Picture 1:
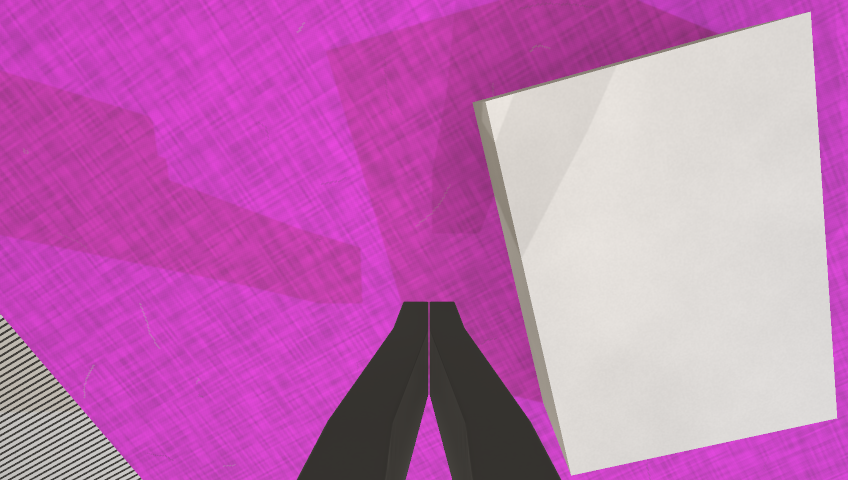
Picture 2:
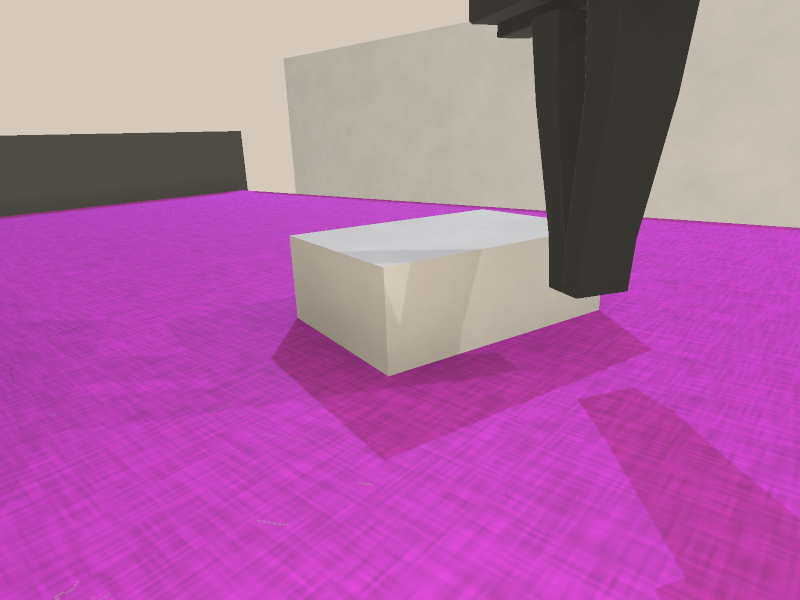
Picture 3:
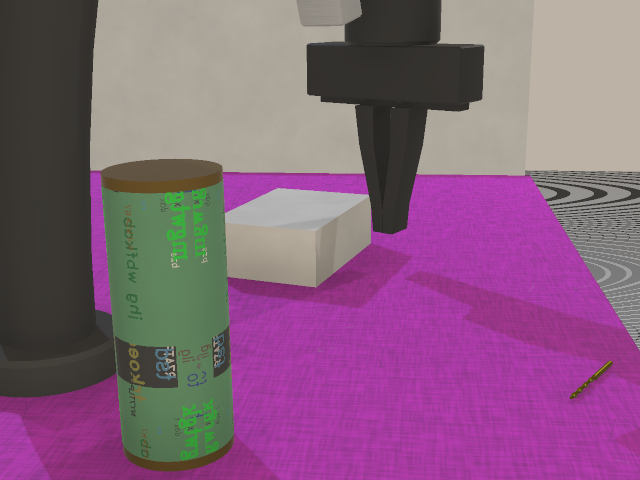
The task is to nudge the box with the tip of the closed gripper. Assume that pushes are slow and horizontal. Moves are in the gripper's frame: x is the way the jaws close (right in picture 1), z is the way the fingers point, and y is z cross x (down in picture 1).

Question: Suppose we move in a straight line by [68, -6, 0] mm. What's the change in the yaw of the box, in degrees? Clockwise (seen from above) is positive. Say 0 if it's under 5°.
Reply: -14

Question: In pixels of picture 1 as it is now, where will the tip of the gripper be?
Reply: [627, 317]
